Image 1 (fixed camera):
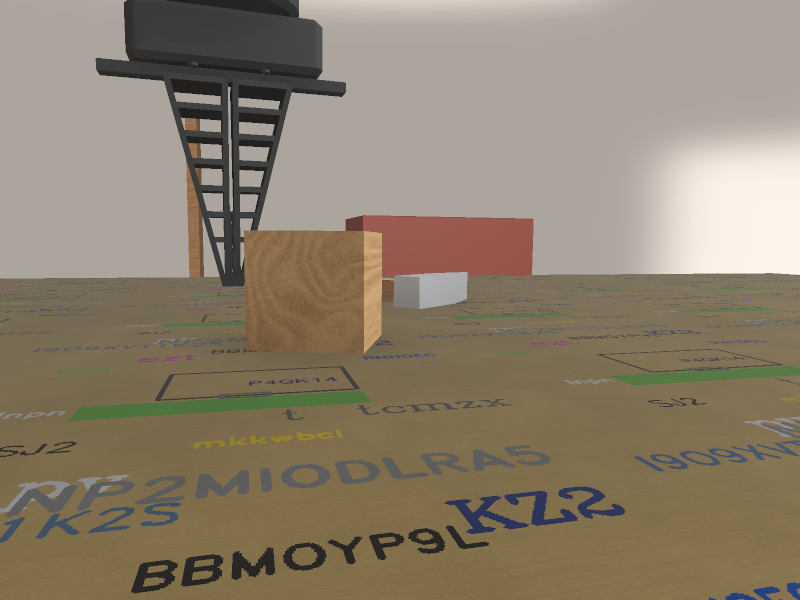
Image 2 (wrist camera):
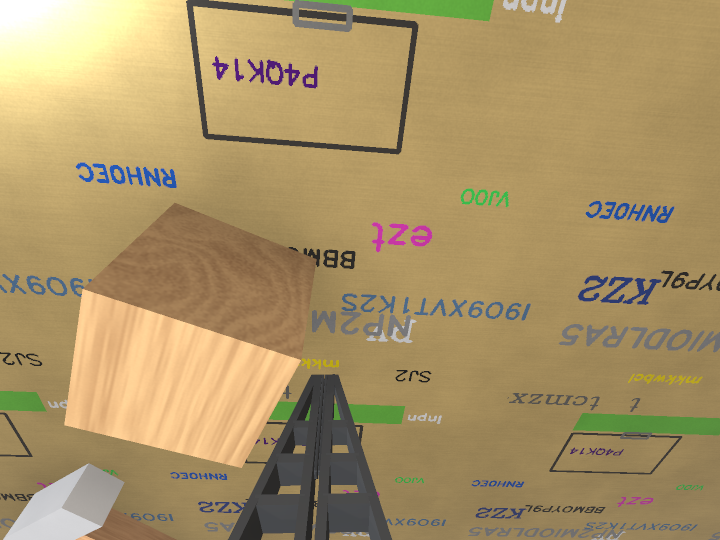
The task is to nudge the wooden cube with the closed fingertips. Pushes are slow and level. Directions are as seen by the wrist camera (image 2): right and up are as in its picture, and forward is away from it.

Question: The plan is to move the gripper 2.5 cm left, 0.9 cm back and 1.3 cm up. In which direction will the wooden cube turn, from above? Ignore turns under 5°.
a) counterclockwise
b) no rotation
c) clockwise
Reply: b
